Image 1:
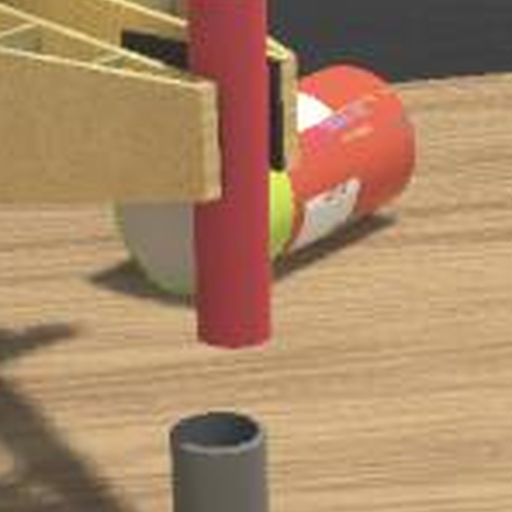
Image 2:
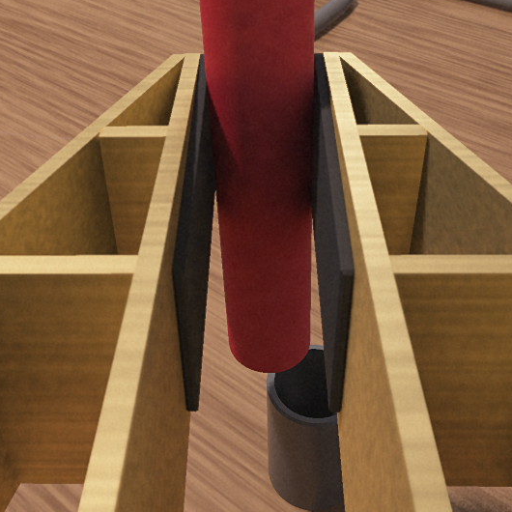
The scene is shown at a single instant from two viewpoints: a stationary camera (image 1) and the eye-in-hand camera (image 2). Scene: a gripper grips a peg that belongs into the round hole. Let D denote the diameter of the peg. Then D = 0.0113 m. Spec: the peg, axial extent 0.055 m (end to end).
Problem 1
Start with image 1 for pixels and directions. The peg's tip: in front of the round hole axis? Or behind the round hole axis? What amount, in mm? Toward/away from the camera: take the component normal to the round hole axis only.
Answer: Behind, 6.7 mm
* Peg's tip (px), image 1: (234,334)
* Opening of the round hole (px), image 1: (218,430)
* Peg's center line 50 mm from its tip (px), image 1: (226,17)
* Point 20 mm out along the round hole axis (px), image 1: (213,310)
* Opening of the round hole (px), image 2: (315,382)
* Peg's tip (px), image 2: (269,338)
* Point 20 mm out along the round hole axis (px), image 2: (318,290)
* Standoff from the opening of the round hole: 13.2 mm
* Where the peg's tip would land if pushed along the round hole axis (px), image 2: (270,396)
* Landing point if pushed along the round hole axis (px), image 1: (237,412)

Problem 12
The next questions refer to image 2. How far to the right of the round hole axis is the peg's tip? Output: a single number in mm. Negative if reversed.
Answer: -6.7
